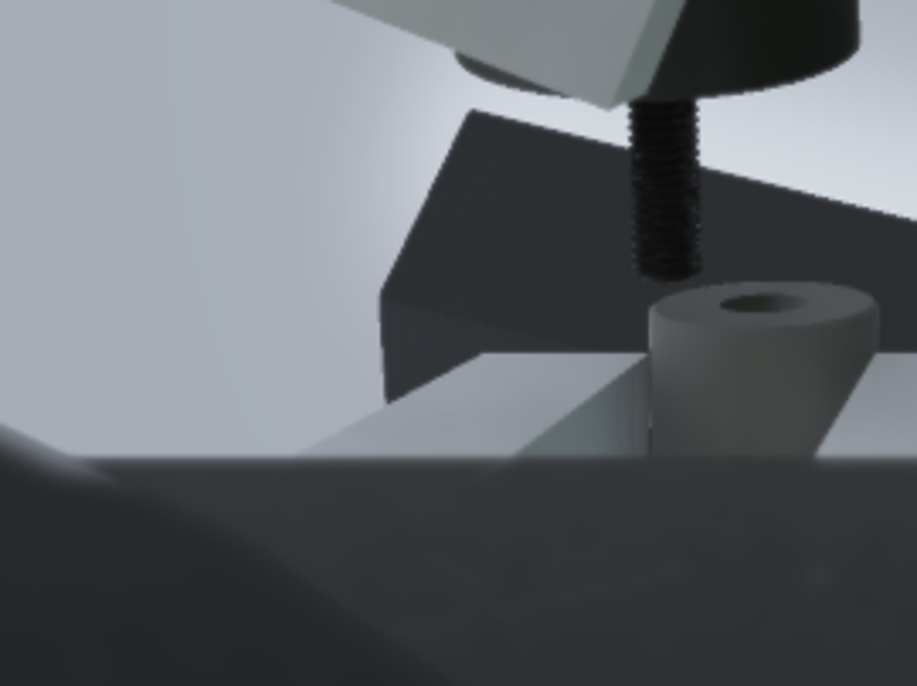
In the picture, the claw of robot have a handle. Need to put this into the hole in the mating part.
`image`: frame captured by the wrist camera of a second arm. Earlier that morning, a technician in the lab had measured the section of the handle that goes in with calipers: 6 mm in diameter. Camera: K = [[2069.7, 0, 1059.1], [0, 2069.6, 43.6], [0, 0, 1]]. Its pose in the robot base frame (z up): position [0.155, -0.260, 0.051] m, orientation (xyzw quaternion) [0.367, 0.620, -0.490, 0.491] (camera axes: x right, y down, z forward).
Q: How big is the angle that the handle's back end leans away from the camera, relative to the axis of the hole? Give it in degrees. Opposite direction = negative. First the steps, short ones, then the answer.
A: If it were straight, the handle would be seen about 79° from end-on
It's seen about 68° from end-on
Its back end leans 79 - 68 = 11° toward the camera, so its tip points away from the camera
Answer: -11
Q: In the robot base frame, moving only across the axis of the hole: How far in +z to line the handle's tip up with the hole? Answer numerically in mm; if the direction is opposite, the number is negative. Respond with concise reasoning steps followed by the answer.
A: Move right ≈ 7.9 mm, along [-0.22, -0.19, -0.96]
Move away from the camera ≈ -2.2 mm, along [0.20, -0.97, 0.15]
z: 7.9 × -0.96 + -2.2 × 0.15 = -7.9 mm
Answer: -7.9
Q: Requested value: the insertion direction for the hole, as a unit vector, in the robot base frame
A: [0.95, 0.16, -0.25]
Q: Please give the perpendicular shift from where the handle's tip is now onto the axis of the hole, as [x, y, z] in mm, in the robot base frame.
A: [-2.2, 0.6, -7.9]
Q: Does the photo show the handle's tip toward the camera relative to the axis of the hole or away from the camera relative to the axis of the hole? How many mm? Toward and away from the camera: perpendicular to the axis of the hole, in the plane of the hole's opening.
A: away, 2.2 mm
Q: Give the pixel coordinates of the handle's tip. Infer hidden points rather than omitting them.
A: x=667, y=270
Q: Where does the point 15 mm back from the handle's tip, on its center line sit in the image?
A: x=662, y=100
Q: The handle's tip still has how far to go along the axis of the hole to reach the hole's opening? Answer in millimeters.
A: 2.7 mm
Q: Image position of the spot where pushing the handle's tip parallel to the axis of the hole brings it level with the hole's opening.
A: x=668, y=301
